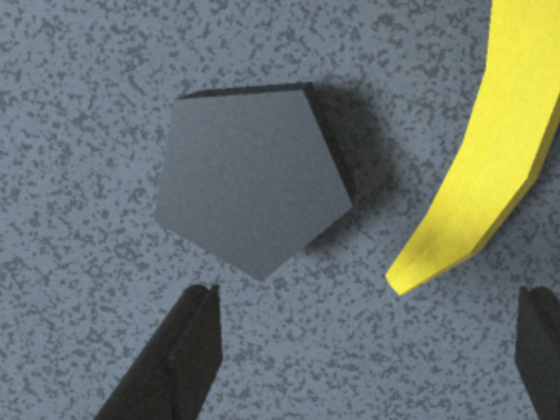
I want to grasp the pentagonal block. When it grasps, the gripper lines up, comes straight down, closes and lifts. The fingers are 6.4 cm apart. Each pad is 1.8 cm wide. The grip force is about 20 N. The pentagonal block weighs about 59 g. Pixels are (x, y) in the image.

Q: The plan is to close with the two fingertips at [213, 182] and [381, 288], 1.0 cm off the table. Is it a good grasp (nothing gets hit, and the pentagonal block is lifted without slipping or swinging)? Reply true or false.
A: false
